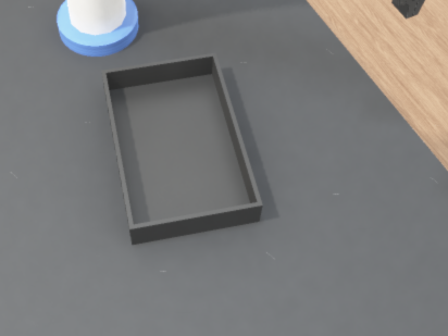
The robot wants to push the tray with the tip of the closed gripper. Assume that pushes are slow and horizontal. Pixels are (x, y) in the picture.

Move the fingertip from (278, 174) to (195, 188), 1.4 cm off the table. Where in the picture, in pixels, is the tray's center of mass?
(176, 146)

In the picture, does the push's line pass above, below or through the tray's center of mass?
Below it

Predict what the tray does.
It slides, and turns clockwise by about 30° (seen from above).
